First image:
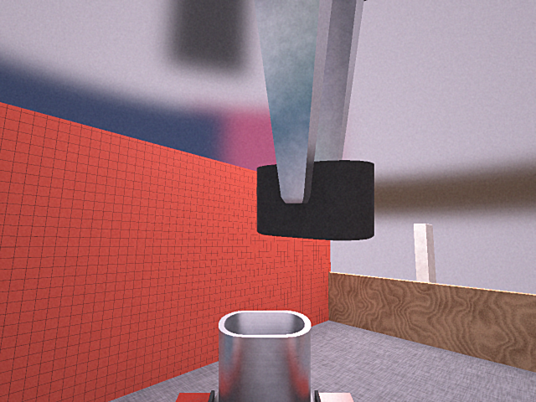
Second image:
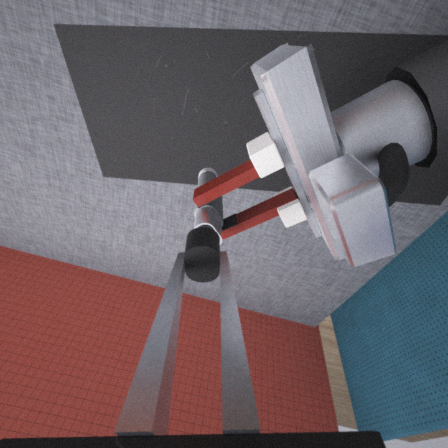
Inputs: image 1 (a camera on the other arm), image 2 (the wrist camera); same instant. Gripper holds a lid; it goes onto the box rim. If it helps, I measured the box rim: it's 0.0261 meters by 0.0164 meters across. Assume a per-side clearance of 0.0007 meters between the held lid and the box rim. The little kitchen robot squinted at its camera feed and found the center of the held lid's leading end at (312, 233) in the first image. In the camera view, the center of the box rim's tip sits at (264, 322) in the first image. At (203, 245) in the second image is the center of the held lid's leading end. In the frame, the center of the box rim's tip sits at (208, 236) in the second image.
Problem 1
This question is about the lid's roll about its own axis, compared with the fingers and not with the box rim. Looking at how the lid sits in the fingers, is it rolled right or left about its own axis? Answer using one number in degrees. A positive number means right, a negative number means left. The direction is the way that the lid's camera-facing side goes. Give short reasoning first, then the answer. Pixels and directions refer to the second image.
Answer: Across its leading end, its midline runs from (187, 245) to (219, 245)
Square in the fingers, that would run from (187, 246) to (219, 245)
So it's rolled about 2° right
Answer: 2

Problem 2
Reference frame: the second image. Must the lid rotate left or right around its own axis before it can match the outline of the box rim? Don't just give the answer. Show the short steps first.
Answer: Across its leading end, its midline runs from (187, 245) to (219, 245)
Matched to the box rim, that would run from (190, 251) to (217, 239)
So it's rolled about 31° right
Answer: left

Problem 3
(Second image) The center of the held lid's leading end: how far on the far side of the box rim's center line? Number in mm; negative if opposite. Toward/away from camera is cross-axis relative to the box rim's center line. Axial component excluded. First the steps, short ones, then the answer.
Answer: The second image: leading end at (203, 245), box rim at (208, 236)
The first image: leading end at (312, 233), box rim at (264, 322)
Let g be the gap along the axis, d the offset away from the second image's camera, and s the offset to the right in the second image
s ≈ -3.0 mm
In the second image it looks 6.3 mm out along the axis: 0.64 g + 0.77 d + 0.01 s = 6.3
In the first image it looks 21.7 mm out along the axis: 0.91 g + 0.23 d - 0.34 s = 21.7
Solving: g = 26.1 mm, d = -13.5 mm
Answer: -13.5
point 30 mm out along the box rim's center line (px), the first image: (264, 217)
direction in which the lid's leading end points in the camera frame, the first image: [0.00, 1.00, 0.01]
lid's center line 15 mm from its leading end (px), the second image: (202, 262)
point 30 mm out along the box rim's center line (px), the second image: (207, 264)
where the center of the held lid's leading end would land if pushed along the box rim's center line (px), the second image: (204, 221)
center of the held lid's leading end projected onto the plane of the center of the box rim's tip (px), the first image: (312, 330)
